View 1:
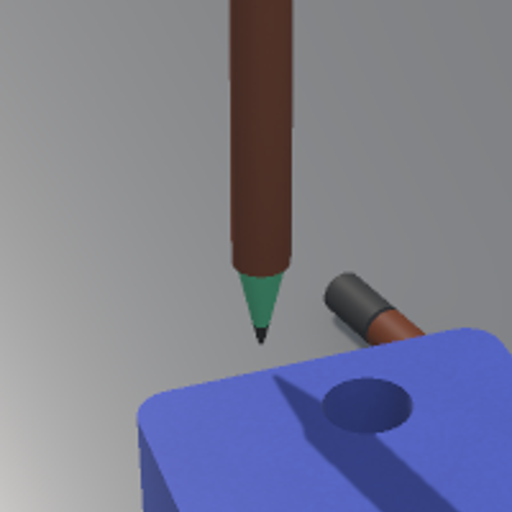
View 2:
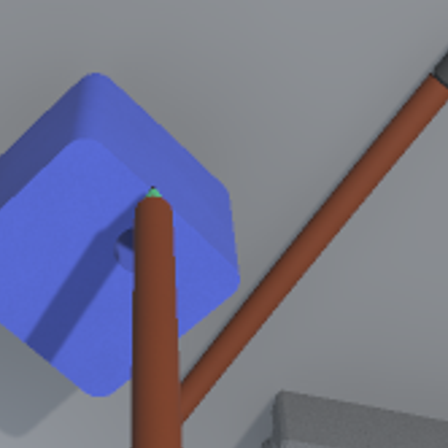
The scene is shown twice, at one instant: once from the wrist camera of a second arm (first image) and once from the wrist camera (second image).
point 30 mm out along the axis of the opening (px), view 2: (139, 321)
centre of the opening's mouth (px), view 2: (141, 250)
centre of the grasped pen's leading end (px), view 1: (261, 342)
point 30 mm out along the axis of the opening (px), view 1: (369, 192)
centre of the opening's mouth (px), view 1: (367, 405)
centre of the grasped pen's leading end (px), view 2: (153, 187)
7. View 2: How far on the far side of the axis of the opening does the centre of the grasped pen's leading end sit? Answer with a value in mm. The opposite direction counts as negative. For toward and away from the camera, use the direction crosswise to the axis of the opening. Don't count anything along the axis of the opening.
-15.4
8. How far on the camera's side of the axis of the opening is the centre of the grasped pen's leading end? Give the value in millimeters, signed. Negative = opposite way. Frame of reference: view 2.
15.4
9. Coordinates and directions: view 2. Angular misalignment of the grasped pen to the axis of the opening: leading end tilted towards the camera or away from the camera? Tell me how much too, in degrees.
1 deg towards
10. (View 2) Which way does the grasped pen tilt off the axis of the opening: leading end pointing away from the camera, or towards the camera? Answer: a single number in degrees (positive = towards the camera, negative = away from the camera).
1
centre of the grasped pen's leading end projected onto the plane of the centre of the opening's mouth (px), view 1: (261, 363)
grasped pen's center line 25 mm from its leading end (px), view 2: (153, 243)
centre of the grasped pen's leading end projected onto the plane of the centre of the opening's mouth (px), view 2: (153, 181)
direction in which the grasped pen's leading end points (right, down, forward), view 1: [-0.04, 0.85, 0.52]
